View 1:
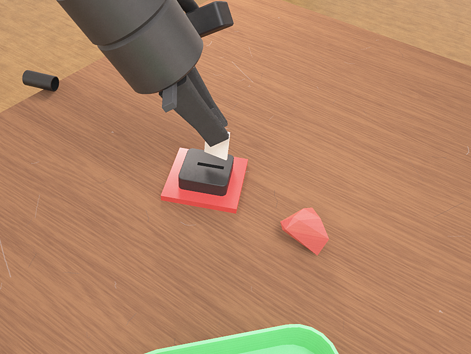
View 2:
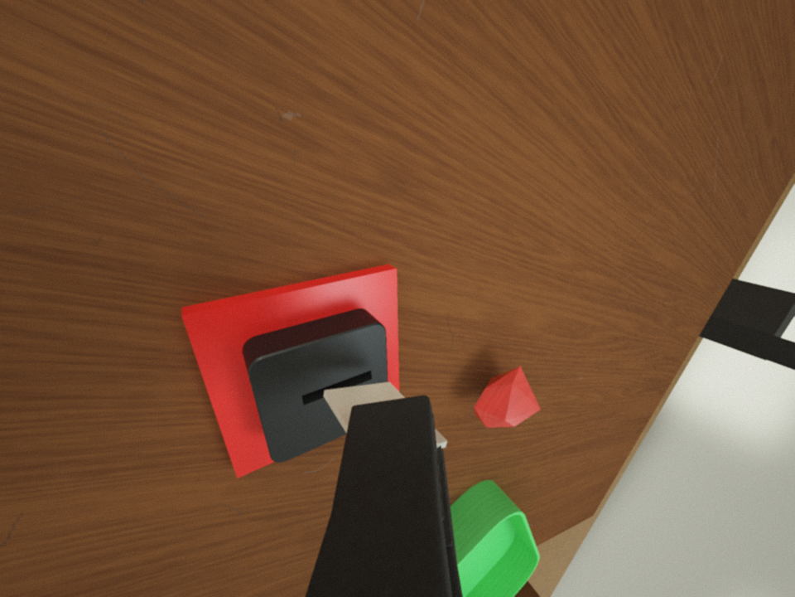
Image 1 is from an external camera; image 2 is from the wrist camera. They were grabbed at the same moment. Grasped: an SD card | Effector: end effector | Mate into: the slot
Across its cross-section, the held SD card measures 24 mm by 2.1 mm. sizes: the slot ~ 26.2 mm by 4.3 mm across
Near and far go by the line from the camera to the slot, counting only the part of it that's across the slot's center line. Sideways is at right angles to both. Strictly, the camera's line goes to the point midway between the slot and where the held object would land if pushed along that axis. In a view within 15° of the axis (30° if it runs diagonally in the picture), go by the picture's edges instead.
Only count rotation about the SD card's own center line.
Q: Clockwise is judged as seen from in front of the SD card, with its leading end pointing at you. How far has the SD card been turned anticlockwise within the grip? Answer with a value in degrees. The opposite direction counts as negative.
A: +31

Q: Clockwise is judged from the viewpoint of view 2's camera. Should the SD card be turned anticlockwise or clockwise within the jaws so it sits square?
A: Anticlockwise

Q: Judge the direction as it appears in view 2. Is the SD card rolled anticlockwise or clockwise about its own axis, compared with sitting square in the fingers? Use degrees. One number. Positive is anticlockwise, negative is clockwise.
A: -31

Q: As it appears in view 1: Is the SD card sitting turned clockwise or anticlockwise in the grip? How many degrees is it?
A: 31° clockwise
